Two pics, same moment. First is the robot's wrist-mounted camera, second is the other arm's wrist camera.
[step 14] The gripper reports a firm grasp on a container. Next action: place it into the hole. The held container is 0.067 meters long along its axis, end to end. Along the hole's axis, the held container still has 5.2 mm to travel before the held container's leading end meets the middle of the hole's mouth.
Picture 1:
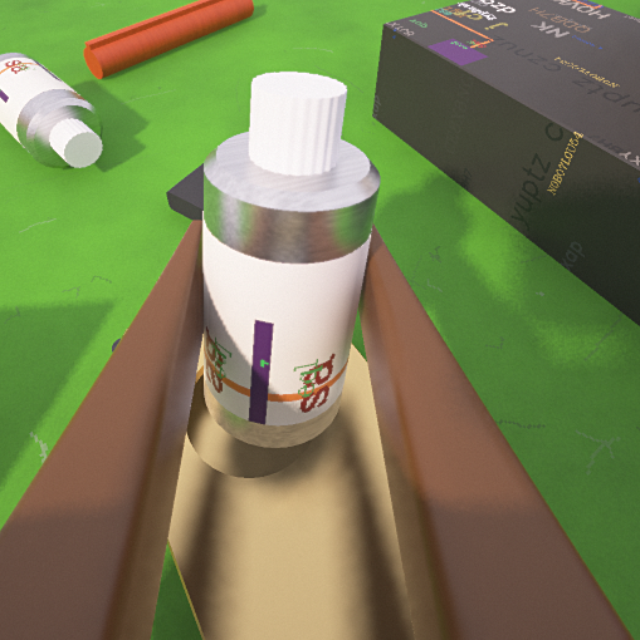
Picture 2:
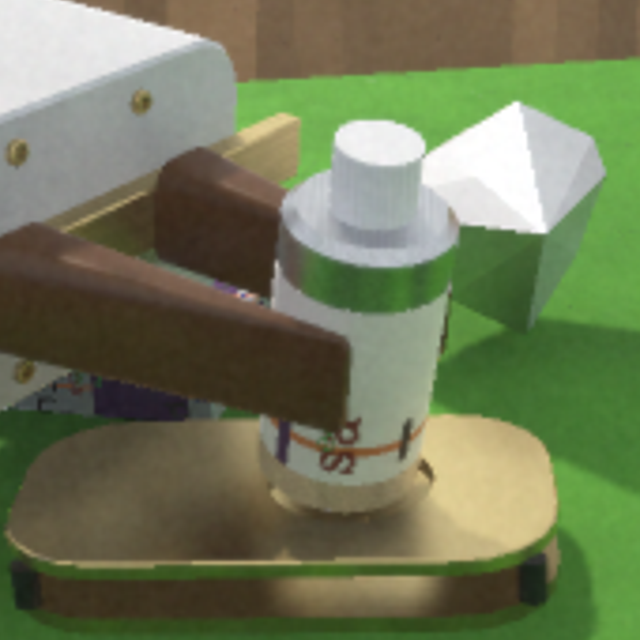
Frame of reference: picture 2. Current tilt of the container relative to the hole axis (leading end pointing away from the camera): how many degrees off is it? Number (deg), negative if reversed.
+13
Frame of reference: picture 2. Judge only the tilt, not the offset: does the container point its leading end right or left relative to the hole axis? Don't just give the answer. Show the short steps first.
Leading end at [336, 465]
50 mm back along its center line: [368, 233]
If it were straight, that would be at [321, 204]
The difference has a component of 44.6 px right
At about 6.01 px/mm, that's 44.6 / 6.01 = 7.4 mm
Its rear end leans asin(7.4 / 50) = 9° that way, so its leading end points left
Final answer: left
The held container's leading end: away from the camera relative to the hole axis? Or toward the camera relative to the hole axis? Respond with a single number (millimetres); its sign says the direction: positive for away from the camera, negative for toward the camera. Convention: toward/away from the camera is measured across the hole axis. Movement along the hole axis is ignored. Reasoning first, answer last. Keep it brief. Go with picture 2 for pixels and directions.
Picture 2: leading end at [336, 465], hole at [351, 479]
Picture 1: leading end at [272, 391], hole at [252, 403]
Let g be the gap along the axis, d the offset away from picture 2's camera, and s the offset to the right in picture 2
s ≈ -2.6 mm
In picture 2 it looks 2.7 mm out along the axis: 0.88 g + 0.48 d = 2.7
In picture 1 it looks 4.5 mm across the axis (right is positive): -0.9 d - 0.43 s = 4.5
Solving: g = 5.1 mm, d = -3.8 mm
Final answer: -3.8
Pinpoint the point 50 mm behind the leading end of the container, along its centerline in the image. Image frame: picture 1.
[290, 184]
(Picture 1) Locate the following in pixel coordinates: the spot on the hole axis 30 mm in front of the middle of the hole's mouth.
[243, 326]
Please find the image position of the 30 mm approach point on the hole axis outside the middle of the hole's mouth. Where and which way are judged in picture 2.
[343, 330]
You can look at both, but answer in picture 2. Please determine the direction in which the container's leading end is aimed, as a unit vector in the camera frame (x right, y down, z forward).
[-0.08, 0.83, 0.55]
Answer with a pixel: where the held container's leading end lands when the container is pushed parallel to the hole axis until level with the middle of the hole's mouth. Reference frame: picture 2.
[338, 490]
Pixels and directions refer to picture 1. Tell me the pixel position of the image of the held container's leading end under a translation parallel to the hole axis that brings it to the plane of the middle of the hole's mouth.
[273, 402]
